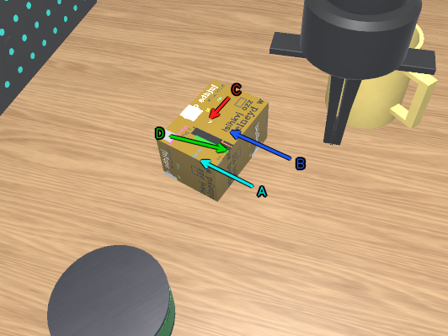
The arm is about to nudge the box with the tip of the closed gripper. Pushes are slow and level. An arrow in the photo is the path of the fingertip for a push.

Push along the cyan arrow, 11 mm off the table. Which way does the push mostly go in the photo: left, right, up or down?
left

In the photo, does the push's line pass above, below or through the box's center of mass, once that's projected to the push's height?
Below it

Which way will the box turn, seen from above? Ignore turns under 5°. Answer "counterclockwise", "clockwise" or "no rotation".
clockwise
